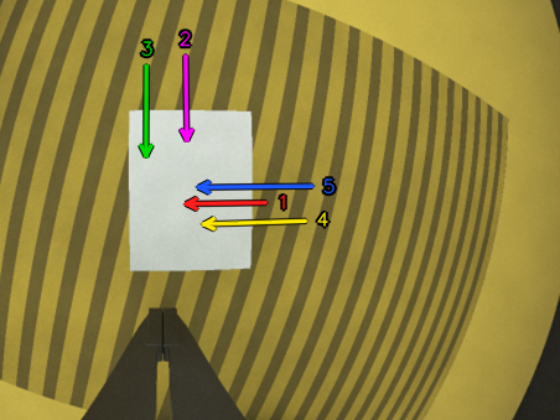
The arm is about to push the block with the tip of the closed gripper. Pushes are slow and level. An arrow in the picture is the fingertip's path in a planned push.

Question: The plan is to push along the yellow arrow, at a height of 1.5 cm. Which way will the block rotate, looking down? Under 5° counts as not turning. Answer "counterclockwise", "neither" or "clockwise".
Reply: clockwise
